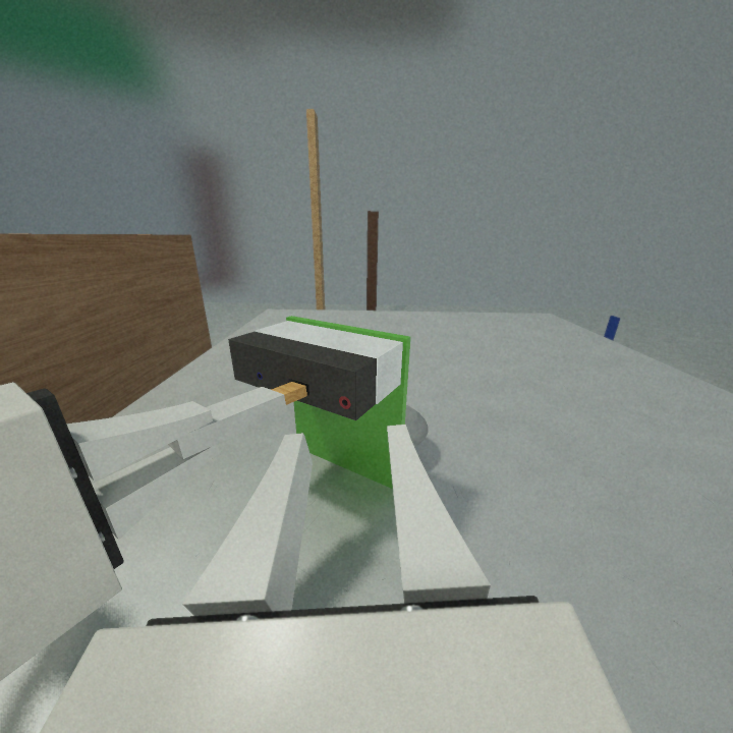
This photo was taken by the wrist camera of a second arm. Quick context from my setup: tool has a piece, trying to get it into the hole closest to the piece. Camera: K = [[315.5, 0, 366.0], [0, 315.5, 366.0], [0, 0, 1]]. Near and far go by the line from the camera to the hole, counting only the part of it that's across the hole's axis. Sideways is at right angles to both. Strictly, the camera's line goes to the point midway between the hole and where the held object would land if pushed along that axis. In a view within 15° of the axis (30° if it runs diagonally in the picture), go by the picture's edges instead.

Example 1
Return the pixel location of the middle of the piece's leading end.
(299, 388)

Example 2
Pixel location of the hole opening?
(298, 388)

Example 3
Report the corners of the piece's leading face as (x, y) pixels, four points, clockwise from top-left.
(292, 381), (305, 385), (307, 395), (294, 391)

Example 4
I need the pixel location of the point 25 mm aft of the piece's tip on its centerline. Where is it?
(268, 401)

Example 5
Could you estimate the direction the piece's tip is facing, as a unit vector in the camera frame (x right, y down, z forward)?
[0.67, -0.28, 0.69]

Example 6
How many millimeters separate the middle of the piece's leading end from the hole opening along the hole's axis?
1.7 mm

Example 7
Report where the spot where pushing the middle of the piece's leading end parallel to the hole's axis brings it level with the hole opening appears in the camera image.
(301, 387)

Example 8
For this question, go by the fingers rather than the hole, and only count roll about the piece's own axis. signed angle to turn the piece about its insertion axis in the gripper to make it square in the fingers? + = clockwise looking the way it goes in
+7°

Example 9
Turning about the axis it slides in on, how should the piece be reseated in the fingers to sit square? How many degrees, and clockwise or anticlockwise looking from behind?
7 degrees clockwise

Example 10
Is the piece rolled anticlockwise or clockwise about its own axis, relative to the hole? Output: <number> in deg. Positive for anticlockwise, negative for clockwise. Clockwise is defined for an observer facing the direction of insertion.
+7

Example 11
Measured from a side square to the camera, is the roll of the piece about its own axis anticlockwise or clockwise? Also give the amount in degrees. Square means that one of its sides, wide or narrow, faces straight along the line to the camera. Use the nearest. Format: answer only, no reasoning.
clockwise, 24°

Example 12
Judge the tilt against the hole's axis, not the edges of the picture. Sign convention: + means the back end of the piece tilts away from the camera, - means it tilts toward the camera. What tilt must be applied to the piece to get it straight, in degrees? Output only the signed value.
-9

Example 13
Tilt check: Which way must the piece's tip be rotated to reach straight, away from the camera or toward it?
The tip must be rotated 9° away from the camera.

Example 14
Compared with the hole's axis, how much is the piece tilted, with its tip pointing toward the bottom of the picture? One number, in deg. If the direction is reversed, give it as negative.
+6

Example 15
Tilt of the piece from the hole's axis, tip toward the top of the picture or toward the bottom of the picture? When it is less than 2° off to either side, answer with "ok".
down
